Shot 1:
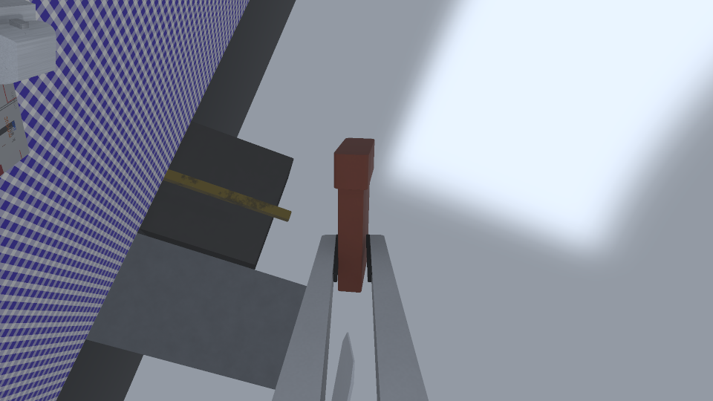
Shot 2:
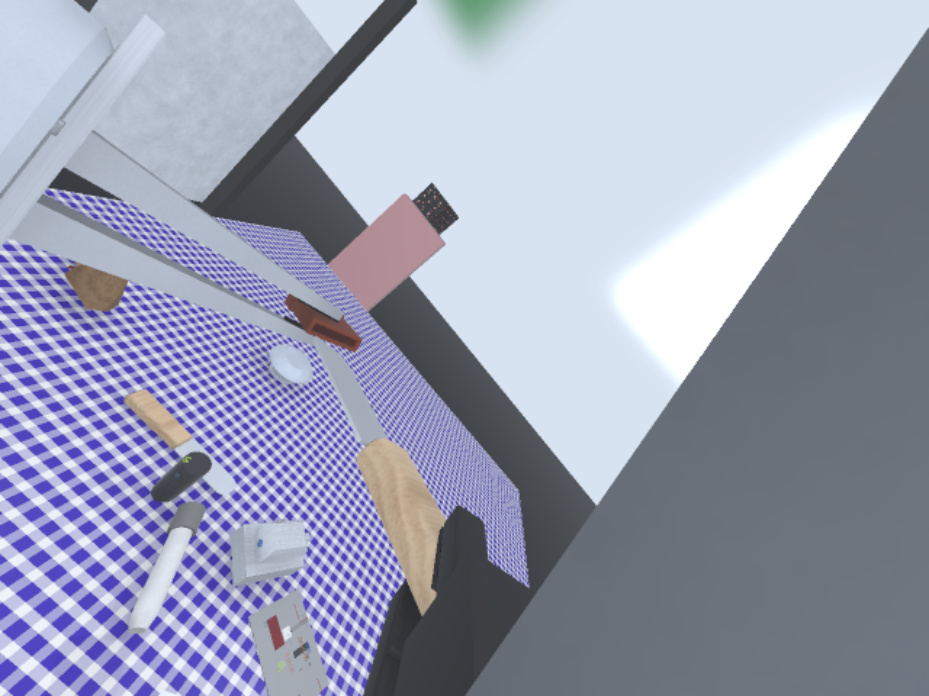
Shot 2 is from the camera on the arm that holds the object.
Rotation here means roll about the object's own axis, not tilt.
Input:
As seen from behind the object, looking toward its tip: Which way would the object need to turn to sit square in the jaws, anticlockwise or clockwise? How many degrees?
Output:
anticlockwise, 12°
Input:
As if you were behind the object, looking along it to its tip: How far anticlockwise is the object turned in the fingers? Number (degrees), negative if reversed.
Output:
-12
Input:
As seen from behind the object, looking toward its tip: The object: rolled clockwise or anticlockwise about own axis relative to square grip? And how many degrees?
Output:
clockwise, 12°
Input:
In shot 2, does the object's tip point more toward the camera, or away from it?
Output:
away
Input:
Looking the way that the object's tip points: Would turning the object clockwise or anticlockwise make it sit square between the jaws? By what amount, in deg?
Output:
anticlockwise, 12°
